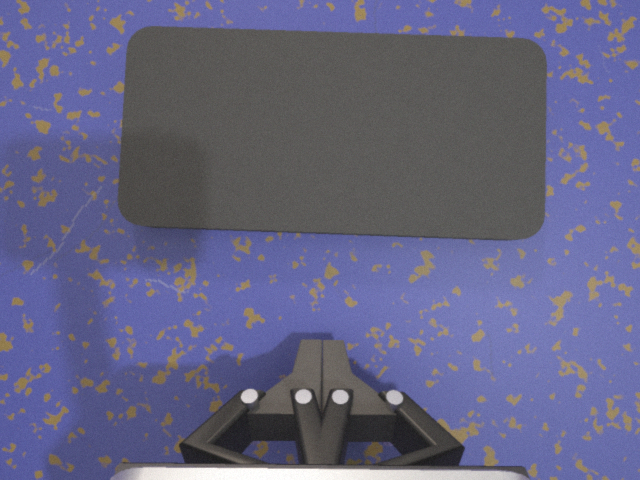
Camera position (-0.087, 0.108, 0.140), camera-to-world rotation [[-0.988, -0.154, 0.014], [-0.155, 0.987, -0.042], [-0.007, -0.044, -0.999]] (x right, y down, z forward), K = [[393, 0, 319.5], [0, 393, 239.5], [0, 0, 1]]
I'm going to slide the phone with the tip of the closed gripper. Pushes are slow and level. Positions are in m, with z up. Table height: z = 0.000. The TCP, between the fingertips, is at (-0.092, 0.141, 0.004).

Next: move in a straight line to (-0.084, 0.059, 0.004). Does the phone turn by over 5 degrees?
No.

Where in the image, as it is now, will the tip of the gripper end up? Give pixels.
(335, 117)

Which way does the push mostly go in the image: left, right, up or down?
up

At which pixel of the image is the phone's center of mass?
(332, 135)

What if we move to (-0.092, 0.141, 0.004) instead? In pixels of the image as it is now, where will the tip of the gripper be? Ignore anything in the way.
(323, 353)

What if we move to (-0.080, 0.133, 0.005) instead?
(293, 325)

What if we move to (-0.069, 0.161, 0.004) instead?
(247, 400)
